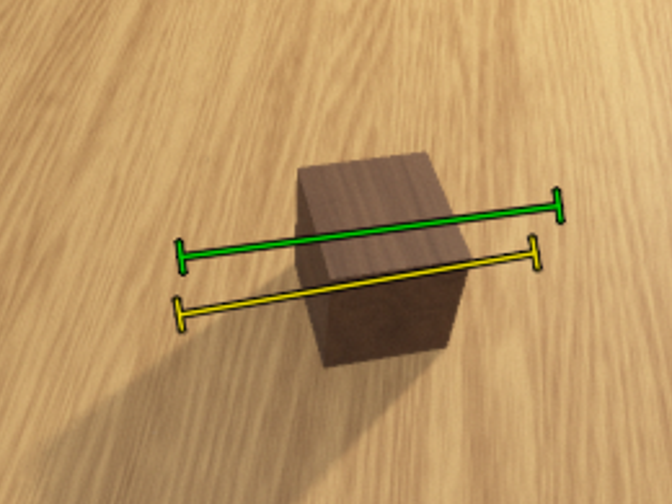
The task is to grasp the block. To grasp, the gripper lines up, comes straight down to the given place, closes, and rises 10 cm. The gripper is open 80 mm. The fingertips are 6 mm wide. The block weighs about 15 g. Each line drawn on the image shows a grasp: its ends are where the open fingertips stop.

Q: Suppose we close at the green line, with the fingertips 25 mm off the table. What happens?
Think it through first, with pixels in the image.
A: Open fingertips: (181, 257) and (558, 205)
Way in: clear.
The fingers overlap it by 6 mm from their tips.
Width at the pads: 27 mm
Once gripped, the pads press on it head-on.
Weight: about 15 g
Center of mass: (374, 260), 0 mm horizontally from the middle of where it's gripped
The pads can hold that.
Answer: It's held firmly, and lifts cleanly.
